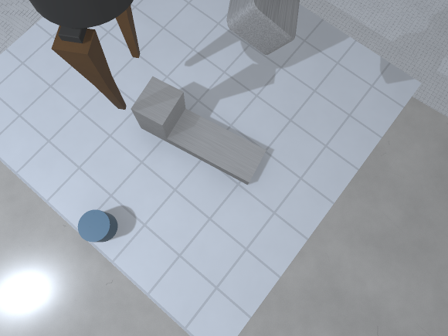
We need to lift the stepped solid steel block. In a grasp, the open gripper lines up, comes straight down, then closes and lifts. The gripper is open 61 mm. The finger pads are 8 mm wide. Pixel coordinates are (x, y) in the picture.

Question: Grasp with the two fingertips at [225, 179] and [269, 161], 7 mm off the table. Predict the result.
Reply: It slips out as the fingers close.
